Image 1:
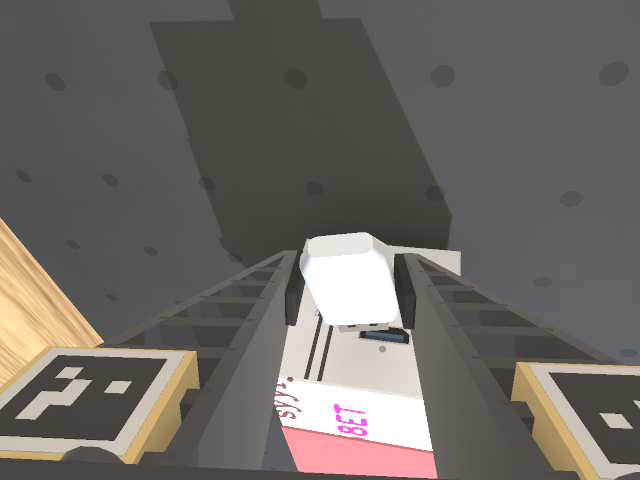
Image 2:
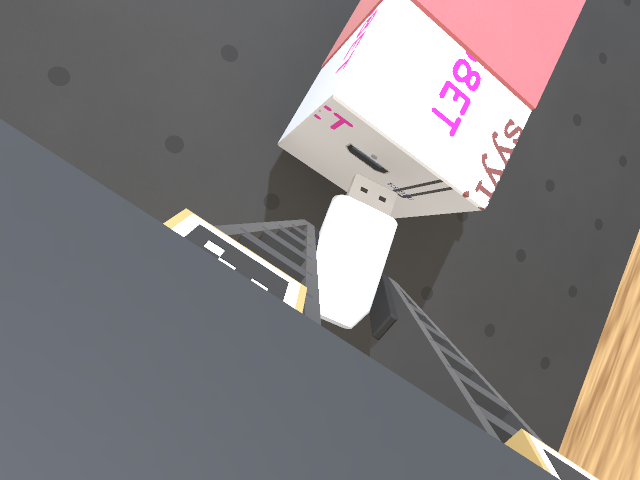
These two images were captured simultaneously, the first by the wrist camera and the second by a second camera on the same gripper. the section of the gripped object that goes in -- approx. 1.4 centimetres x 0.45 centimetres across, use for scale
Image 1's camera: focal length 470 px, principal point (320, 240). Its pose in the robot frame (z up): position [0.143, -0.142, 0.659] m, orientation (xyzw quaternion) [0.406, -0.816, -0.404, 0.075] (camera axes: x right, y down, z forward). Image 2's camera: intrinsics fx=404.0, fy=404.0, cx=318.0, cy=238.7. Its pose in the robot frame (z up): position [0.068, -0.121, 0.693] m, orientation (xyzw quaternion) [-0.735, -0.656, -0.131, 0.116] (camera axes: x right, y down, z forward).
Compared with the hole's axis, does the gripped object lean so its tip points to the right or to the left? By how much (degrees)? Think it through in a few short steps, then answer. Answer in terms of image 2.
Tip at (374, 185)
30 mm back along its center line: (342, 275)
If it were straight, that would be at (328, 272)
The difference has a component of 13.1 px to the right
At about 3.53 px/mm, that's 13.1 / 3.53 = 3.7 mm
Its back end leans asin(3.7 / 30) = 7° that way, so its tip points to the left
Answer: 7° left

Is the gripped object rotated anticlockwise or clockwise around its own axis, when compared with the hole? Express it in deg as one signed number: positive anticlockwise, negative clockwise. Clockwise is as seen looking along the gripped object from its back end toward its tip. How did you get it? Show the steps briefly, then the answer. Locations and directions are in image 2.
Across its tip, its midline runs from (354, 175) to (394, 195)
Matched to the hole, that would run from (355, 173) to (392, 196)
So it's rolled about 9° anticlockwise
Answer: 9

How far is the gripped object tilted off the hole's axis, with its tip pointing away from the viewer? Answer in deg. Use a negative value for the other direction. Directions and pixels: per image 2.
9

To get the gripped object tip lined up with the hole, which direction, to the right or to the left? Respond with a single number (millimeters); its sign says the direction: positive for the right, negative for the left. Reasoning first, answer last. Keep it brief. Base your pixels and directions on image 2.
Tip at (374, 185), hole at (366, 159)
Gap along the axis ≈ 5.7 mm
Pushed straight in, it lands at (382, 169)
Its miss has a component of 19.1 px to the right
Scale that way ≈ 3.29 px/mm
Offset = 19.1 / 3.29 = 5.8 mm
Answer: -5.8

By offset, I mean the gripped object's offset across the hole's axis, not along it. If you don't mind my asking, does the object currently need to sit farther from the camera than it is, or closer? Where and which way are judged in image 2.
closer

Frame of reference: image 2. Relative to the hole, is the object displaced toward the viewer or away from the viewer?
Away from the viewer
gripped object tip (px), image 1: (364, 324)
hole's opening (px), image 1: (384, 333)
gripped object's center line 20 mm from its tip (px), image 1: (354, 292)
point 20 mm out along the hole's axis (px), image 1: (384, 292)
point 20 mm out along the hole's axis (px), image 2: (335, 216)
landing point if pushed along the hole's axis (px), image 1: (364, 334)

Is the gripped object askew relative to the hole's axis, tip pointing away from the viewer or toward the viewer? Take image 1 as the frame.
away

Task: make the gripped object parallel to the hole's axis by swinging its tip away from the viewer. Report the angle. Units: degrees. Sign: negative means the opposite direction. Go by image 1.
-10
